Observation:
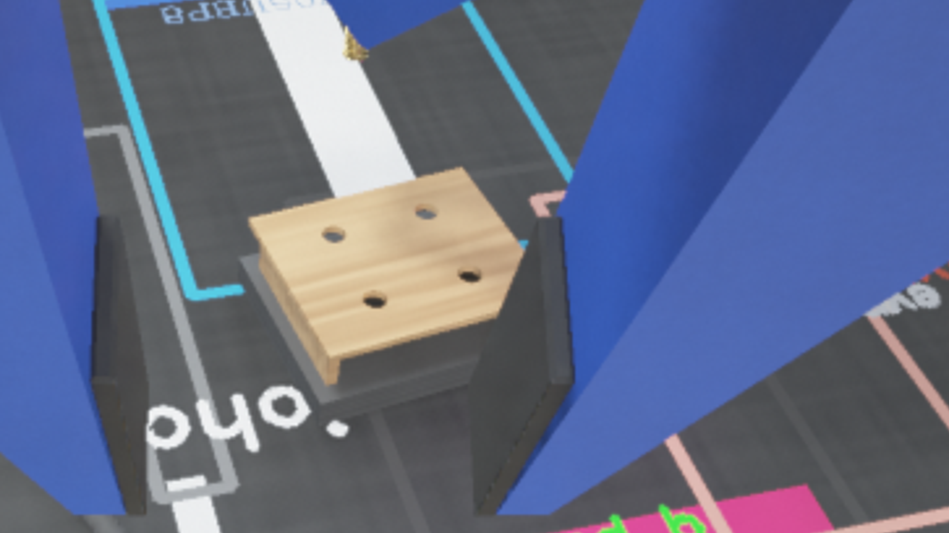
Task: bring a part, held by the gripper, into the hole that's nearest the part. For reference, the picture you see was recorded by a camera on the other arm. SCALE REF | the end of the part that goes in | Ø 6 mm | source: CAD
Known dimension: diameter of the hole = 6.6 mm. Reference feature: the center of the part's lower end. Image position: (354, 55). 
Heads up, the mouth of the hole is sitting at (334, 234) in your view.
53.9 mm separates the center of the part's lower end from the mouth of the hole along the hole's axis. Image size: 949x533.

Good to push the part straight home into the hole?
Yes. It's lined up and straight, so push it straight in.
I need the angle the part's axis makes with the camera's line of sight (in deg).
57
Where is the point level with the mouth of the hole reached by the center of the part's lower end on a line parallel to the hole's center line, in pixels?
(334, 235)
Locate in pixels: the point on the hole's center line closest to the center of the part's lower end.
(354, 54)
